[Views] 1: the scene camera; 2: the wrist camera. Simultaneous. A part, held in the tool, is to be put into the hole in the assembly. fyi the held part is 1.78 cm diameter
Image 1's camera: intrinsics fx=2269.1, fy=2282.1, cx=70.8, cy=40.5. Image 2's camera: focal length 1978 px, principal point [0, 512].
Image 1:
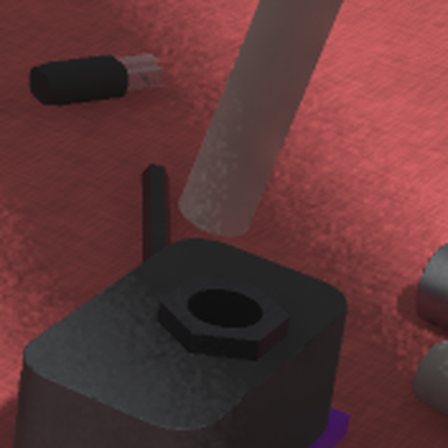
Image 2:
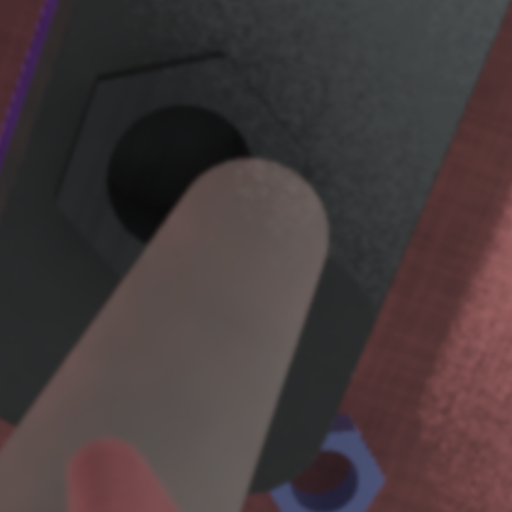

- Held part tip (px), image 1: [213, 215]
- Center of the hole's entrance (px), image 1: [224, 308]
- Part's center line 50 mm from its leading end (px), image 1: [285, 38]
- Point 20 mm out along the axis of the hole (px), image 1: [235, 235]
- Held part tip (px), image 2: [250, 236]
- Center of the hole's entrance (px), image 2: [180, 179]
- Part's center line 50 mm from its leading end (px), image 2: [191, 351]
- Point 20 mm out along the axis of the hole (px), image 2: [193, 214]
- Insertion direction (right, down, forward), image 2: [0.01, -0.36, 0.93]
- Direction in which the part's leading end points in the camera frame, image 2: [0.22, -0.34, 0.91]
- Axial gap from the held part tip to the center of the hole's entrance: 23.3 mm
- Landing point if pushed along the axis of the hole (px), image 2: [230, 193]
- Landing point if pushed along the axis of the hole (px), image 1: [201, 299]
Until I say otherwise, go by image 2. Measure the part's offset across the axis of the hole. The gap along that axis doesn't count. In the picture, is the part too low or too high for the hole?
It's too low in the picture.
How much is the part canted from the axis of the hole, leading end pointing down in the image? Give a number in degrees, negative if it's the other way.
1
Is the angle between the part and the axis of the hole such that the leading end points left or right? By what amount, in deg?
Right, 12°
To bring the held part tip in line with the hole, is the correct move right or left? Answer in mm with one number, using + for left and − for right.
6.3
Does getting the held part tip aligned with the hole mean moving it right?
No
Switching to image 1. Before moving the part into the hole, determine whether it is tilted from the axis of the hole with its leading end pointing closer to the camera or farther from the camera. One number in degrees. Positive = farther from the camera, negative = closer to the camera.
2
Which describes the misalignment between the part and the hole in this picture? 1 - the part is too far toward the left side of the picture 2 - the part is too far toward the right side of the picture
1
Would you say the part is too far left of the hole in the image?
Yes
